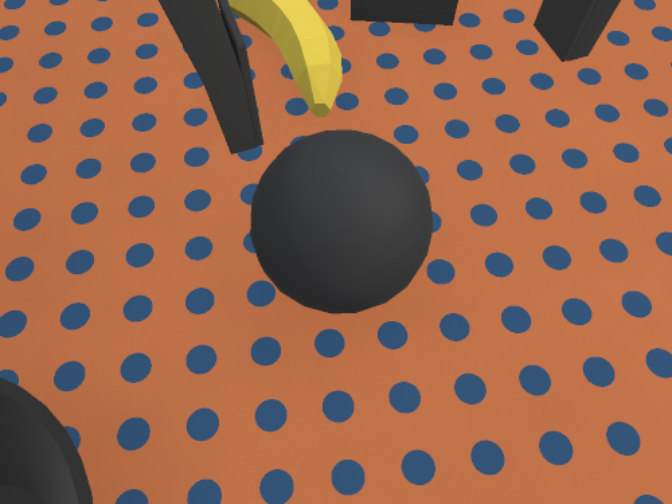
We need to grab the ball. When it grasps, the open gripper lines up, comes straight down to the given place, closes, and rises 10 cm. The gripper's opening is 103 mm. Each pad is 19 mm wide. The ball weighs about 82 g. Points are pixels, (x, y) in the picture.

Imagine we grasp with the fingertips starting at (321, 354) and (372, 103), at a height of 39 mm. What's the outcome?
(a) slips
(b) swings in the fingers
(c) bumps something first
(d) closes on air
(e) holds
e
